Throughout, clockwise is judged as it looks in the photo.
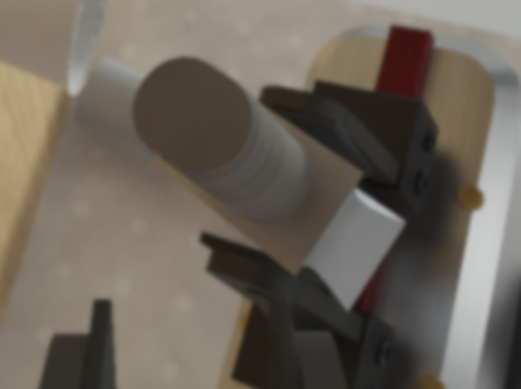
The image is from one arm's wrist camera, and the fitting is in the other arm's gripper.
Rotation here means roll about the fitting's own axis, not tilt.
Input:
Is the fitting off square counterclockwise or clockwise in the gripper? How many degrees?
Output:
20° clockwise
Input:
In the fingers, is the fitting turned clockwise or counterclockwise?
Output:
clockwise
